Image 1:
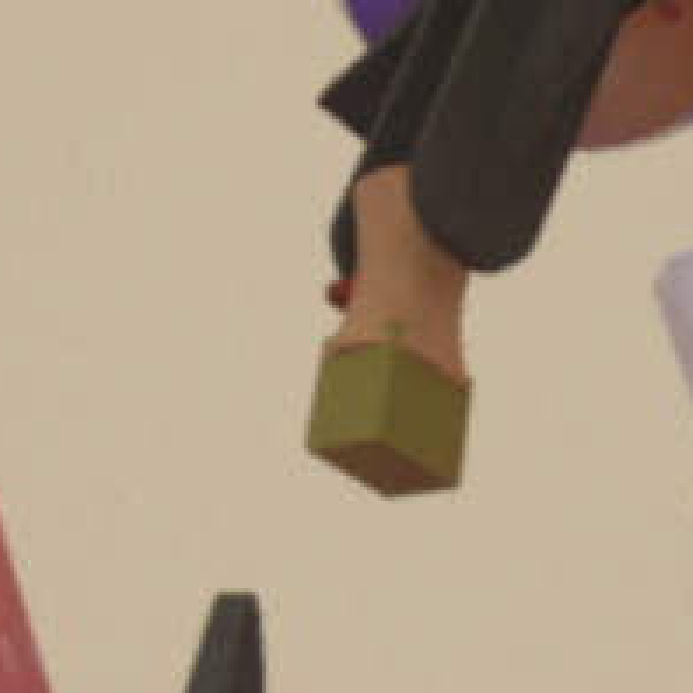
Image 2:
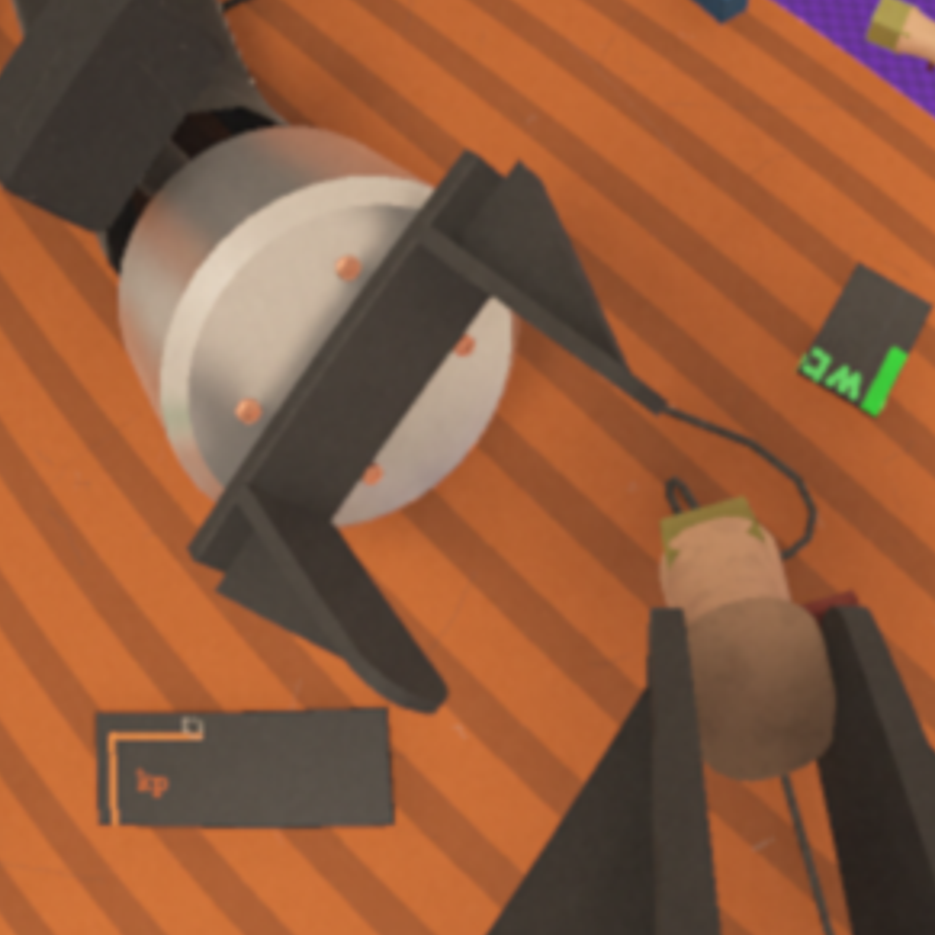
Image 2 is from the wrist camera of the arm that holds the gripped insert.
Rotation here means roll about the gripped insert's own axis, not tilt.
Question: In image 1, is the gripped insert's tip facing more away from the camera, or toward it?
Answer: Toward

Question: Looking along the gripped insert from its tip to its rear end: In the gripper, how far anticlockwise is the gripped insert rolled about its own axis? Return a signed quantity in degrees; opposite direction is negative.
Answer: -16.8
